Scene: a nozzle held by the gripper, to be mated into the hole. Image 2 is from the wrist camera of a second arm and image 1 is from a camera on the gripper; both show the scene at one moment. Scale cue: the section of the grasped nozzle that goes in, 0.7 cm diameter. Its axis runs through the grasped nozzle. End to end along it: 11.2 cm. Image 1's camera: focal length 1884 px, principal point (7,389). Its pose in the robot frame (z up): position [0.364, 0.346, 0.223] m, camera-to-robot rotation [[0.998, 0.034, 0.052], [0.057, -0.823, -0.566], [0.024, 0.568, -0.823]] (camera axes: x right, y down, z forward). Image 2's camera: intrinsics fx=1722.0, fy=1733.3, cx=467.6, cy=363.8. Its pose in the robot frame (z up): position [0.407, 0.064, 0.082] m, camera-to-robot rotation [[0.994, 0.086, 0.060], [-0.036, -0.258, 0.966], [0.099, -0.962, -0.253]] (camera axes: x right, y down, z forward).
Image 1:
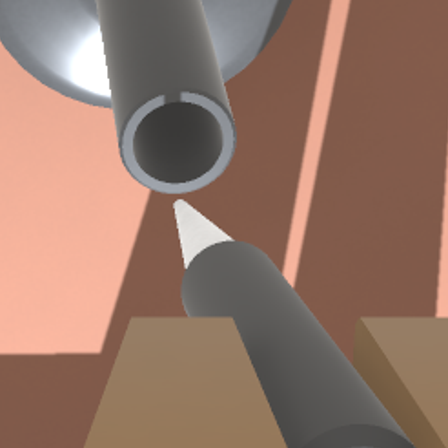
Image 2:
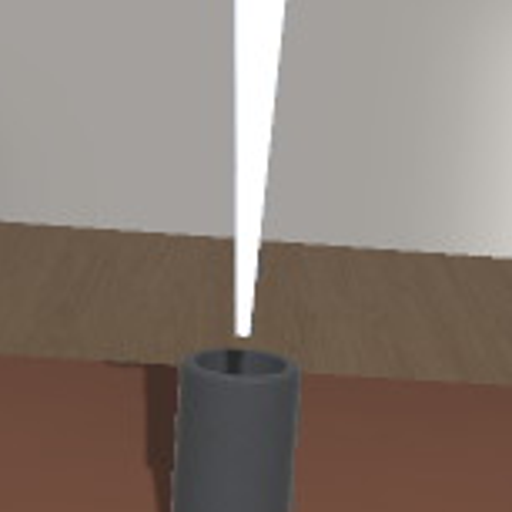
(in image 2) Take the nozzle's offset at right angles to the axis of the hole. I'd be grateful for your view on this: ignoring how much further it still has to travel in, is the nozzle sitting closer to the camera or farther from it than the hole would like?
closer
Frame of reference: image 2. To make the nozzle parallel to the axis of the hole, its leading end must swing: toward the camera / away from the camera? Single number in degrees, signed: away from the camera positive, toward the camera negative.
+21
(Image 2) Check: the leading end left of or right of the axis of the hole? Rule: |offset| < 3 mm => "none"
none
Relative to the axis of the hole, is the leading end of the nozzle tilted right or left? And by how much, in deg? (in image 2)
right, 1°
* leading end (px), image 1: (180,205)
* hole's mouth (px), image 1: (178,143)
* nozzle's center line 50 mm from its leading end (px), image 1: (231,290)
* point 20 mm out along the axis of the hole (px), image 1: (196,231)
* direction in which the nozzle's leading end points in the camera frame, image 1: [0.00, -0.24, 0.97]
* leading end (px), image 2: (242,335)
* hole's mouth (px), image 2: (241,362)
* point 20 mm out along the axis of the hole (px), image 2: (253,183)
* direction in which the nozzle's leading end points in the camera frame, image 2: [-0.04, 0.99, -0.10]
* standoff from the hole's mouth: 4.6 mm
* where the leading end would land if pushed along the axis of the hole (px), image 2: (239,376)
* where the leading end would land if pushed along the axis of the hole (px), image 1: (176,186)
